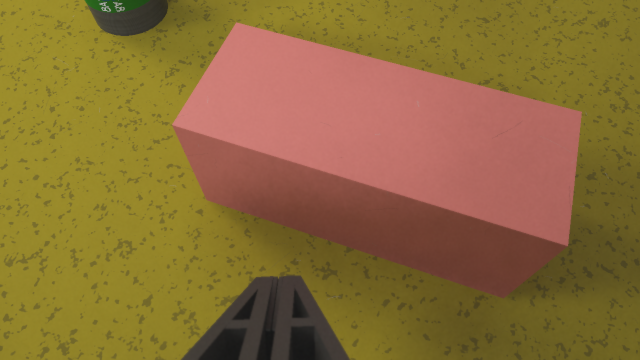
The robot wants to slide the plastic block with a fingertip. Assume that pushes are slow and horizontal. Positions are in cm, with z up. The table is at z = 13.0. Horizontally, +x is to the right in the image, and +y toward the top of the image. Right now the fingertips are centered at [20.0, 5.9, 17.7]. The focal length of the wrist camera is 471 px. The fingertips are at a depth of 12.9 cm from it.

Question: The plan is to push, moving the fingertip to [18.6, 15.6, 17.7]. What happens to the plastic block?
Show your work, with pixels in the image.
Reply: The push goes from [279, 302] to [253, 42].
In the image, it goes mostly up.
The center of mass is at [370, 161]. Projected to the push's height, it's at [376, 129].
The push's line passes left of the center of mass.
Pushing up, left of the center of mass, turns it clockwise.
Answer: It slides, and turns clockwise by about 35° (seen from above).

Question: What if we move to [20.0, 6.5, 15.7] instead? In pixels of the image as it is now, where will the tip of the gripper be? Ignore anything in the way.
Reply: [285, 298]

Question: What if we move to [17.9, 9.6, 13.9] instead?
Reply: [235, 230]
